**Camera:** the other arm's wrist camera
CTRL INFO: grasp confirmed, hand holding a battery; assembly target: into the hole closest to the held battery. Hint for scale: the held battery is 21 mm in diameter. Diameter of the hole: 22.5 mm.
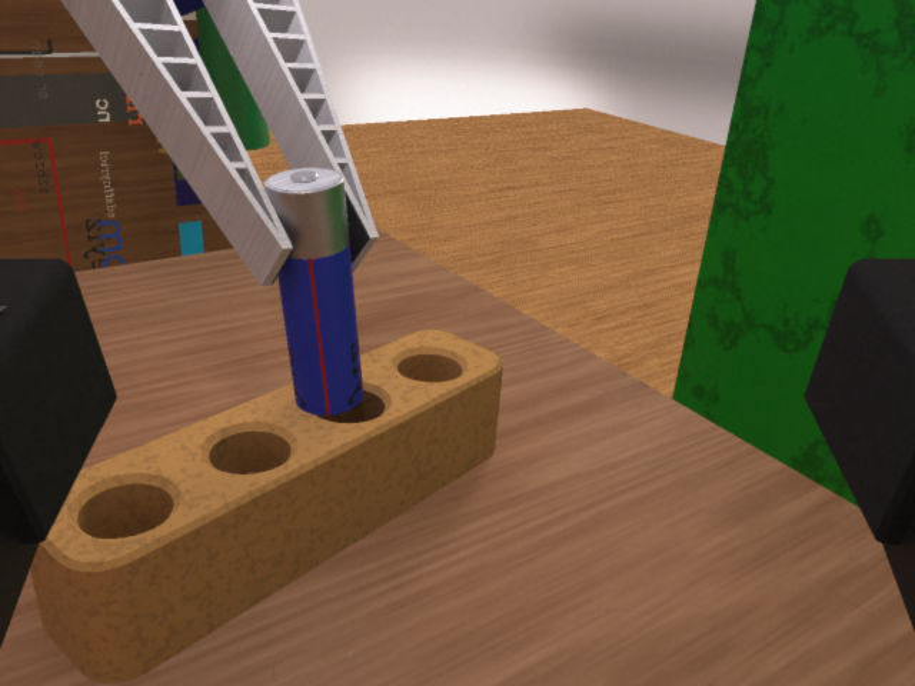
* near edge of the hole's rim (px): (349, 419)
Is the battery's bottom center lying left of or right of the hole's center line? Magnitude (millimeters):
6.0 mm left
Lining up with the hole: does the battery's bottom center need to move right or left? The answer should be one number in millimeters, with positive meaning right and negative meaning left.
6.0
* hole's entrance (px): (349, 400)
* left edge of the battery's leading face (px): (295, 400)
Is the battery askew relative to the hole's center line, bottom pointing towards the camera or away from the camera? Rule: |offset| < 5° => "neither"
neither
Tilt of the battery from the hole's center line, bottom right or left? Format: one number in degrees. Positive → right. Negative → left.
5.1
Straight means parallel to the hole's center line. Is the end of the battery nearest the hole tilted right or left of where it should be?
right
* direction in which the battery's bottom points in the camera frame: [0.02, 0.86, 0.51]
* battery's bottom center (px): (329, 397)
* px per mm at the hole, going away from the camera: 1.6
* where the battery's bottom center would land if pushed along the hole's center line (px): (329, 400)
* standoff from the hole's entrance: 1.1 mm
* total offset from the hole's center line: 6.1 mm
